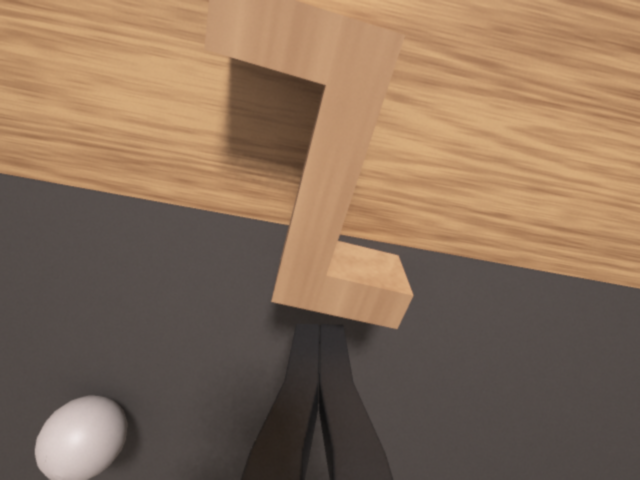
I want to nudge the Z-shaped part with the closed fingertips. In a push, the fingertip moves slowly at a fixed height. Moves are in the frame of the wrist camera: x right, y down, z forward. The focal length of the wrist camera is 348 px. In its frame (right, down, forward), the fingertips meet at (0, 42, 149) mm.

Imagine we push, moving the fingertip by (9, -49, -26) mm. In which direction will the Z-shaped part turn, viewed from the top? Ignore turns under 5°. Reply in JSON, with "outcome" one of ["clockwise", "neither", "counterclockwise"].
{"outcome": "counterclockwise"}
